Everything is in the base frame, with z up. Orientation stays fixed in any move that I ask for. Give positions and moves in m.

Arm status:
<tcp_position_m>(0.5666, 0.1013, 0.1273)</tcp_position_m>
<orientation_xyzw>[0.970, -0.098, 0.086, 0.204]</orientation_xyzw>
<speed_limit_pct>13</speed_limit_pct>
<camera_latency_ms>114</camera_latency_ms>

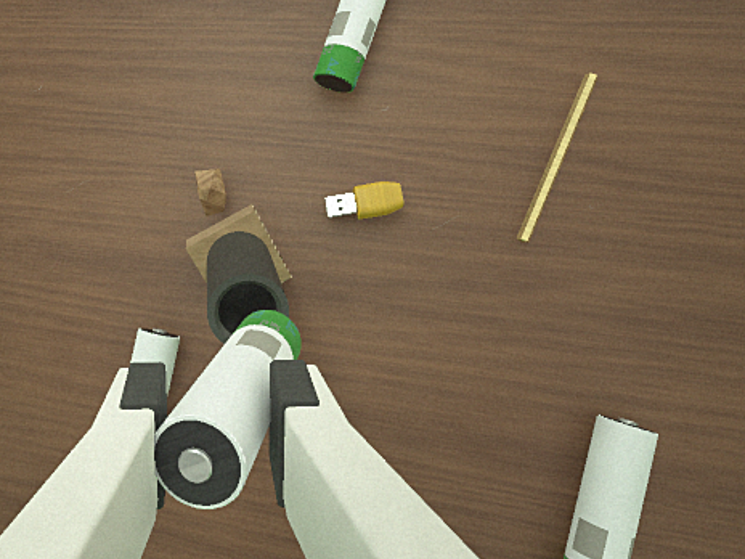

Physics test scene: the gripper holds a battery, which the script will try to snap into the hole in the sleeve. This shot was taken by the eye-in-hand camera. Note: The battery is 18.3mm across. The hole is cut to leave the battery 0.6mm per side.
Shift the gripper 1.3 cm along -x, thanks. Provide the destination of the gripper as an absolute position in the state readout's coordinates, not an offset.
(0.5536, 0.1013, 0.1273)
